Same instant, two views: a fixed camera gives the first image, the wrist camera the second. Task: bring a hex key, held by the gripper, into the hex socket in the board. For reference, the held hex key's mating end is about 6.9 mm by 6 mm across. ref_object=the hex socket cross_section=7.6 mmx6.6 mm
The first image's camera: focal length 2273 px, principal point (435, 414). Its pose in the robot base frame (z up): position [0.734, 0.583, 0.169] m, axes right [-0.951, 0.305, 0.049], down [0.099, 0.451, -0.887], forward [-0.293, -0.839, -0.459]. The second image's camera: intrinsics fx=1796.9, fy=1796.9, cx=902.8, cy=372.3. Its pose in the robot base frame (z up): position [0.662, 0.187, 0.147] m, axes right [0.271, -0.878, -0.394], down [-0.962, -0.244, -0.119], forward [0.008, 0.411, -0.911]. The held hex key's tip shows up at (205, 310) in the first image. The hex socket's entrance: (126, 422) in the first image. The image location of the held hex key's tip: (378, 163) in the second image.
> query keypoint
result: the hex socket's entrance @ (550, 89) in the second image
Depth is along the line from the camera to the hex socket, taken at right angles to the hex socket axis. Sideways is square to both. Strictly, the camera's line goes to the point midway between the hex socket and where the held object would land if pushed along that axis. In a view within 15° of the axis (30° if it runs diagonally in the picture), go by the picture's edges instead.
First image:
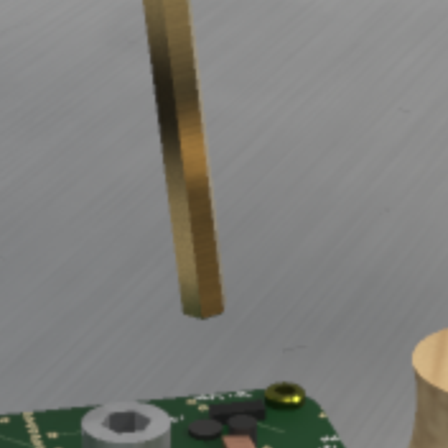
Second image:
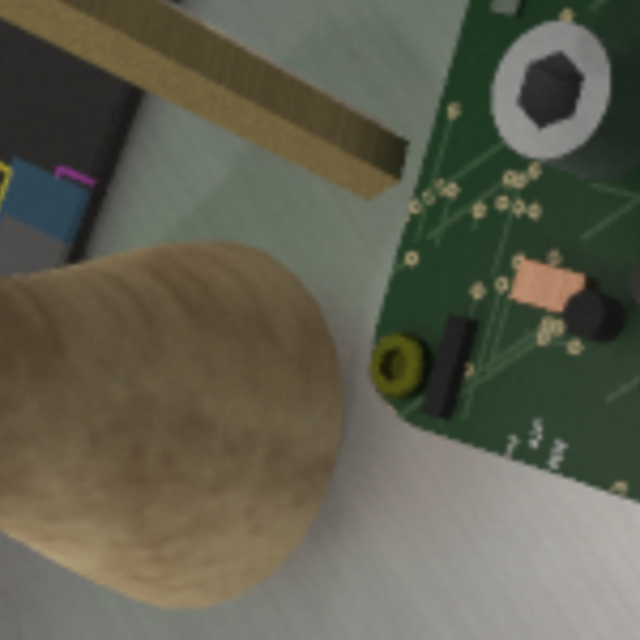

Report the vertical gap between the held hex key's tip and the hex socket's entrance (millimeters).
17.5 mm
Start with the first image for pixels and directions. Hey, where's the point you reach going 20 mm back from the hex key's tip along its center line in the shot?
(189, 182)
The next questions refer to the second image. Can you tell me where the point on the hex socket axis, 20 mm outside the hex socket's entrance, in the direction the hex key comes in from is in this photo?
(410, 25)
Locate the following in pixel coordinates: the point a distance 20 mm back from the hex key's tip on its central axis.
(208, 71)
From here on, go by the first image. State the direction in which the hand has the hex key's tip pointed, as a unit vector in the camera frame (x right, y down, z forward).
[0.06, 0.87, 0.49]
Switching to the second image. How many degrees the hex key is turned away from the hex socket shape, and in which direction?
11° counterclockwise
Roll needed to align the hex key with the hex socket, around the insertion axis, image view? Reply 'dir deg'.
cw 11
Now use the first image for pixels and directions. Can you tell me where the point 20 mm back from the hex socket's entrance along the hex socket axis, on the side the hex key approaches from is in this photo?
(124, 297)
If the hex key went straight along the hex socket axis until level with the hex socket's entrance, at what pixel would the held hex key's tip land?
(204, 418)
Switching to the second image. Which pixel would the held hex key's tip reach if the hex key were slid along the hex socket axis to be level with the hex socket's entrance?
(504, 205)
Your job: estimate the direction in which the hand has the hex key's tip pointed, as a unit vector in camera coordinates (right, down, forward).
[0.36, 0.23, 0.90]
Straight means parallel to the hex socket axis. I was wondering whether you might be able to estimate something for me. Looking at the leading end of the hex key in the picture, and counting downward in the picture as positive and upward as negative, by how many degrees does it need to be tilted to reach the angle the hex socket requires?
-7°
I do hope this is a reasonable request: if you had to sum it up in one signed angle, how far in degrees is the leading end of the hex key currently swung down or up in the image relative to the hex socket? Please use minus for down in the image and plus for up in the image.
-7°
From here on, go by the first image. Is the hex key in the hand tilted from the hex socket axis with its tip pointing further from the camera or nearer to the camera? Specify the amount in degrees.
further, 1°
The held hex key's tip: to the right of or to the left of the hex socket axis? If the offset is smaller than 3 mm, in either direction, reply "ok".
right
